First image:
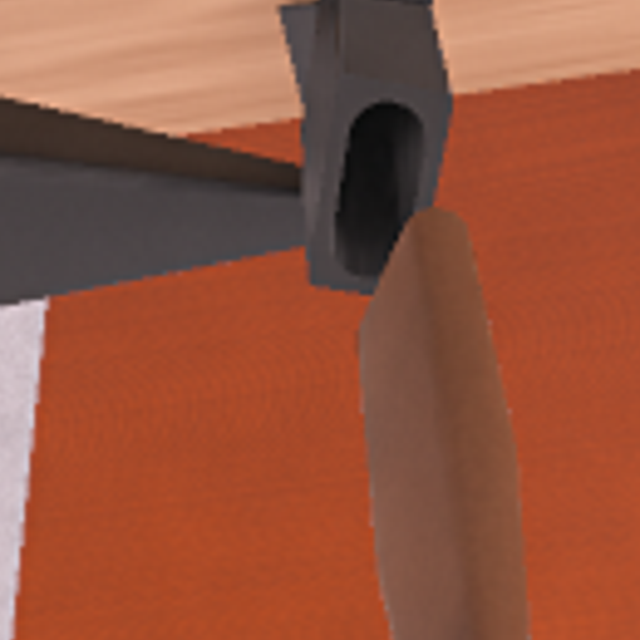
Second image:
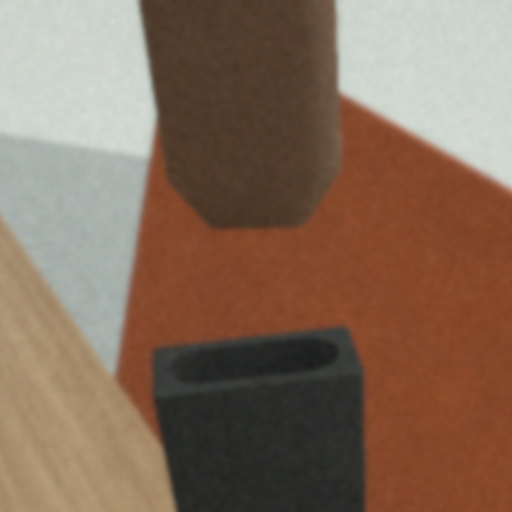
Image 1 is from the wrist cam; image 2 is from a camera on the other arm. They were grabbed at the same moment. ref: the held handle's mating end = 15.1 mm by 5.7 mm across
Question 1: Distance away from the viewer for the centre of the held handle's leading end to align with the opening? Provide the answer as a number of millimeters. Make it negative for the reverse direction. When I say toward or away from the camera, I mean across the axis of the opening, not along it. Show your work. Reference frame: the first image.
The first image: leading end at [409, 270], opening at [378, 193]
The second image: leading end at [257, 221], opening at [254, 359]
Let g be the gap along the axis, d the offset away from the first image's camera, and s the offset to the right in the first image
s ≈ 1.8 mm
In the first image it looks 6.5 mm out along the axis: 0.37 g + 0.93 d - 0.01 s = 6.5
In the second image it looks 11.6 mm out along the axis: 0.89 g + 0.15 d + 0.42 s = 11.6
Solving: g = 11.8 mm, d = 2.3 mm
Answer: -2.3

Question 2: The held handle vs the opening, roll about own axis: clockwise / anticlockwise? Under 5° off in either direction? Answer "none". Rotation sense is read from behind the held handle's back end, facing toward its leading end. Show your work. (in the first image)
Across its leading end, its midline runs from [391, 262] to [427, 278]
Matched to the opening, that would run from [389, 267] to [429, 274]
So it's rolled about 13° clockwise
Answer: clockwise

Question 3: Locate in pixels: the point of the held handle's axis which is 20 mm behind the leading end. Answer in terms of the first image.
[425, 381]

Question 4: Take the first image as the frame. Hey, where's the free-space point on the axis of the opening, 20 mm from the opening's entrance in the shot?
[390, 289]

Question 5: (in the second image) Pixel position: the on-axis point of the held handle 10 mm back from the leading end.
[245, 93]

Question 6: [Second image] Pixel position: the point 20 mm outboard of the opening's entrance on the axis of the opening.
[229, 128]

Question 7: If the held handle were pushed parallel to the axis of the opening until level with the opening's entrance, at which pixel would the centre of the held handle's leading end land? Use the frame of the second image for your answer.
[269, 346]

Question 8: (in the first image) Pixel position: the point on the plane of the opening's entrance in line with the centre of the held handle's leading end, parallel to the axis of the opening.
[401, 215]
